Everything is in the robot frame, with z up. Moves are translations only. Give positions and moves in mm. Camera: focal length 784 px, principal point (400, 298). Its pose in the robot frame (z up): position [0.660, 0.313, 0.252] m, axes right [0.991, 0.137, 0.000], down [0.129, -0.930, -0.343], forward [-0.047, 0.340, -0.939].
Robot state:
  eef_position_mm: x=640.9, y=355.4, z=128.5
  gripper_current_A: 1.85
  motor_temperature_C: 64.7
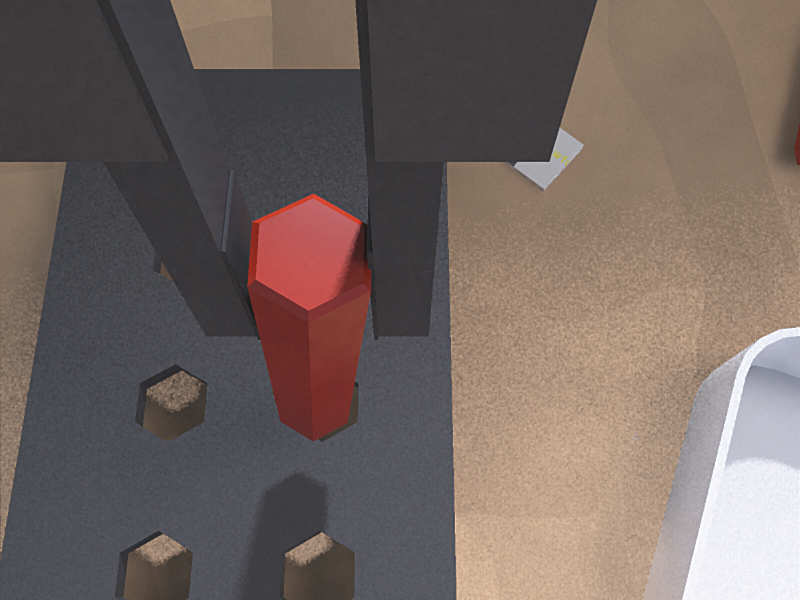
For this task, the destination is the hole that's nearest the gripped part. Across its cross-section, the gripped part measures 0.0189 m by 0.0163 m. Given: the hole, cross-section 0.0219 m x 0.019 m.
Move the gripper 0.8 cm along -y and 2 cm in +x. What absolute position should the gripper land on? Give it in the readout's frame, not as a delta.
x=660.9, y=347.4, z=128.5
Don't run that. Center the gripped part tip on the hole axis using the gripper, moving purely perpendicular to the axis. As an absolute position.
x=640.2, y=360.7, z=128.5
